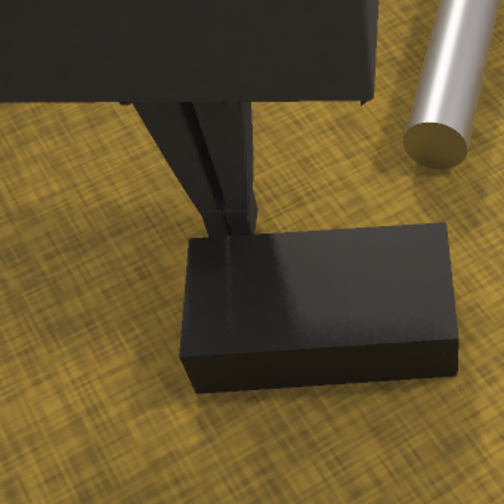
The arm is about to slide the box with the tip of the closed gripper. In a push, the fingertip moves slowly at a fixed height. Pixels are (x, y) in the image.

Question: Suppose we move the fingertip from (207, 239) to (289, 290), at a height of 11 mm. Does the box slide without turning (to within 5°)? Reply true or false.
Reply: false
